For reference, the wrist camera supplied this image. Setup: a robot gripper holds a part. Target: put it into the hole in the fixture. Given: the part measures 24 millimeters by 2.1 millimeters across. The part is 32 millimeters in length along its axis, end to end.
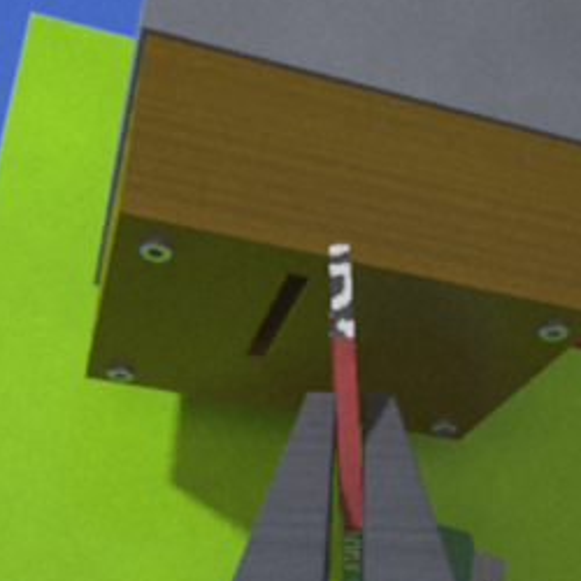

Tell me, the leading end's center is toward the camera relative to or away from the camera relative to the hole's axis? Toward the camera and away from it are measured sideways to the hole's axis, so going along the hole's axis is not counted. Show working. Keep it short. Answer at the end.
Leading end at (338, 293), hole at (275, 320)
Gap along the axis ≈ 7.6 mm
Pushed straight in, it lands at (340, 241)
Its miss has a component of 81.9 px toward the camera
Scale that way ≈ 3.96 px/mm
Offset = 81.9 / 3.96 = 20.7 mm
Answer: Toward
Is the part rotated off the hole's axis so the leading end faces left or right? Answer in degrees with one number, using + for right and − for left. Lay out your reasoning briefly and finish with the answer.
Leading end at (338, 293)
30 mm back along its center line: (350, 535)
If it were straight, that would be at (329, 528)
The difference has a component of 22.8 px right
At about 9.04 px/mm, that's 22.8 / 9.04 = 2.5 mm
Its rear end leans asin(2.5 / 30) = 5° that way, so its leading end points left
Answer: -5
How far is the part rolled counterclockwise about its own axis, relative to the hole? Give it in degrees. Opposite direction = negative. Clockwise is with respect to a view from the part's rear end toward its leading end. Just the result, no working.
18
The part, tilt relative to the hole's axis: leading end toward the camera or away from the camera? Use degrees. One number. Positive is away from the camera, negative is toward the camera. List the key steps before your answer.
Leading end at (338, 293)
30 mm back along its center line: (350, 535)
If it were straight, that would be at (329, 528)
The difference has a component of 7.1 px away from the camera
At about 2.78 px/mm, that's 7.1 / 2.78 = 2.6 mm
Its rear end leans asin(2.6 / 30) = 5° that way, so its leading end points toward the camera
Answer: -5
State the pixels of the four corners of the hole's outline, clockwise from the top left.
(289, 274), (310, 279), (264, 359), (246, 356)
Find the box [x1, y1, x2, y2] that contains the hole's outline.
[246, 274, 310, 359]
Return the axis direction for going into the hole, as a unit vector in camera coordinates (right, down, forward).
[0.05, -0.91, 0.42]
